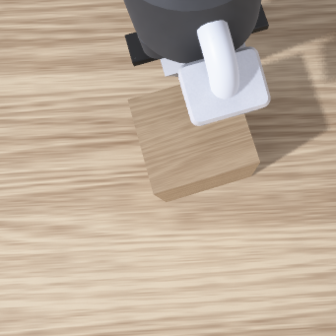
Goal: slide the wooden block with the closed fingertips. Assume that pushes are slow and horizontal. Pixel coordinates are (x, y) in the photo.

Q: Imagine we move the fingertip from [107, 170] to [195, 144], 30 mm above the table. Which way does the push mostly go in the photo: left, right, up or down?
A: right

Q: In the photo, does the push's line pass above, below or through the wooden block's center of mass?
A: Through it

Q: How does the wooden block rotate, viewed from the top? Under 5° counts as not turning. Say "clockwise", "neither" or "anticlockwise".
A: neither
